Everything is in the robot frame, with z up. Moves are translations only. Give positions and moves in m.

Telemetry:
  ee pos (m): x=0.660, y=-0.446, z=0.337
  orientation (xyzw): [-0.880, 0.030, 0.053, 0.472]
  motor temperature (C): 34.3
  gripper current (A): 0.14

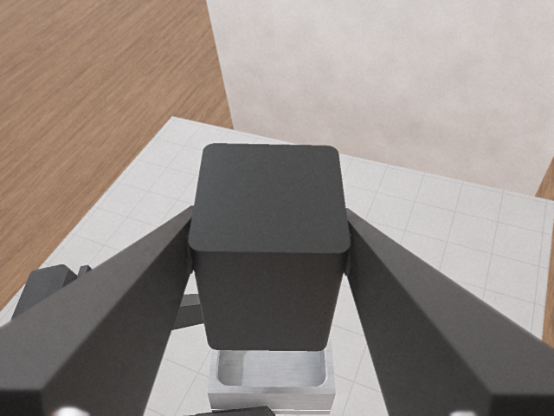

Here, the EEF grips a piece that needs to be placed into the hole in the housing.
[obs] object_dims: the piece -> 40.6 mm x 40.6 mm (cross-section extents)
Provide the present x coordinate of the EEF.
0.660

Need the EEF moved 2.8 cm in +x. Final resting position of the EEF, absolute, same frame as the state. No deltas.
x=0.688, y=-0.446, z=0.337
